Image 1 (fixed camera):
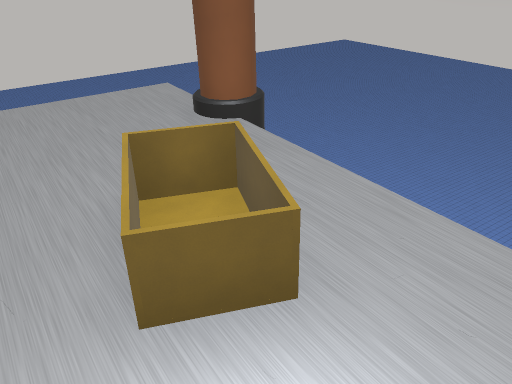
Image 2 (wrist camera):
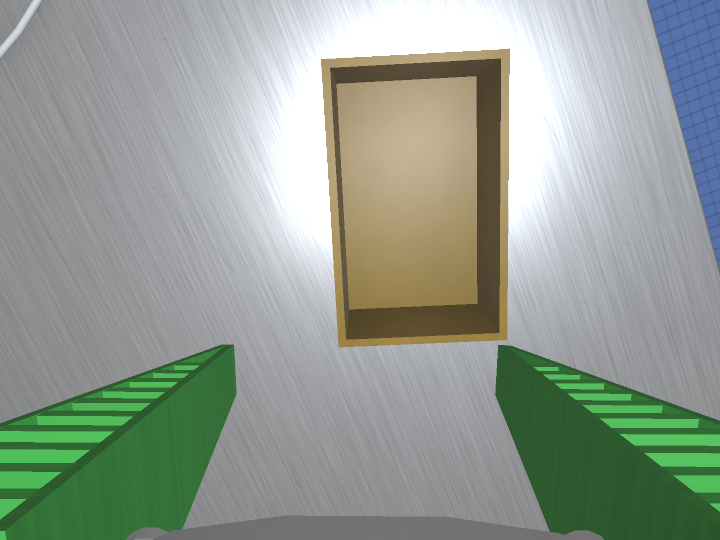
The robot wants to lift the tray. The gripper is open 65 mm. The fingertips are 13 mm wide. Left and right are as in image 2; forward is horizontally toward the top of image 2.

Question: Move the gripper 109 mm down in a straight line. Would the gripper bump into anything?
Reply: No.
